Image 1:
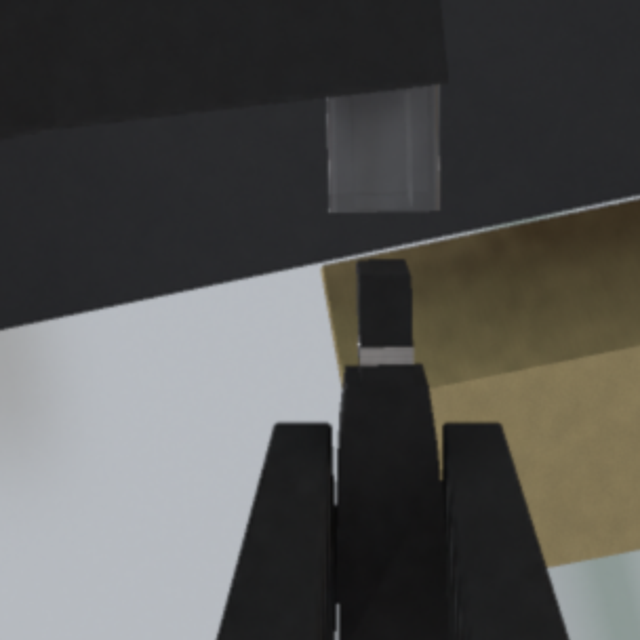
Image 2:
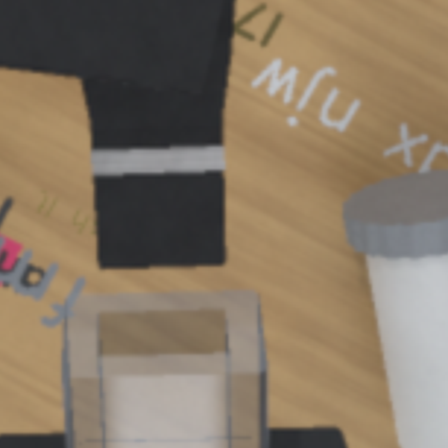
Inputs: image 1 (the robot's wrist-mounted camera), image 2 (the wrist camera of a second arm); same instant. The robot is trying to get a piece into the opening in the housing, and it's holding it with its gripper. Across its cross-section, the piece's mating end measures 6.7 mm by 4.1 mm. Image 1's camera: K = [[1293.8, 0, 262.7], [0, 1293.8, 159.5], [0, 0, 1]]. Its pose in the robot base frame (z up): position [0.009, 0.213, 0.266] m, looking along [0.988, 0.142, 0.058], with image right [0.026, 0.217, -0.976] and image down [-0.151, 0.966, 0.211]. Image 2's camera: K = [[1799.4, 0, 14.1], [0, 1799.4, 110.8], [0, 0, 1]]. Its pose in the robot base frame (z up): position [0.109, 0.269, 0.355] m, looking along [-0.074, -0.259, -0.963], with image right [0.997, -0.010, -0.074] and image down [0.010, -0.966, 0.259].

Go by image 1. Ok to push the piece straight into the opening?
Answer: Yes. It's lined up and straight, so push it straight in.
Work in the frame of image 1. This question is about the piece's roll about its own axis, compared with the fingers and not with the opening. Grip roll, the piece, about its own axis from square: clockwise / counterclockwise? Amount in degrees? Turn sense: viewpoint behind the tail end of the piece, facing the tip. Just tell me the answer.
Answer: 2° clockwise
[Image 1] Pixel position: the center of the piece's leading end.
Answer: (382, 266)
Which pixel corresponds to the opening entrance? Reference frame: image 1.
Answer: (381, 201)
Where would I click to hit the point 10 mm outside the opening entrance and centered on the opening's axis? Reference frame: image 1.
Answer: (384, 325)
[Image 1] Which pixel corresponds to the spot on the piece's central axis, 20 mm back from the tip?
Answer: (388, 509)
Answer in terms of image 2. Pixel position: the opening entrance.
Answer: (162, 332)
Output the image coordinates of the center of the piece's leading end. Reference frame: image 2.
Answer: (161, 249)
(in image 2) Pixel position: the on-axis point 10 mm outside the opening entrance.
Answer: (156, 170)
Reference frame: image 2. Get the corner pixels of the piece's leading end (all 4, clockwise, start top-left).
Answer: (98, 232), (222, 228), (226, 267), (97, 271)
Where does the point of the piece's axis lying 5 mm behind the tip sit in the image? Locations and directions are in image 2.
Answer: (158, 166)
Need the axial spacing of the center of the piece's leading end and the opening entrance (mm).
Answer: 5.2
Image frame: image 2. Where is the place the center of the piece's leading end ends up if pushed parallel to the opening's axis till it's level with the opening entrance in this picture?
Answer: (164, 332)
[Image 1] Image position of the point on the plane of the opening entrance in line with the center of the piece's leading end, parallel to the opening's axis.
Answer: (381, 201)
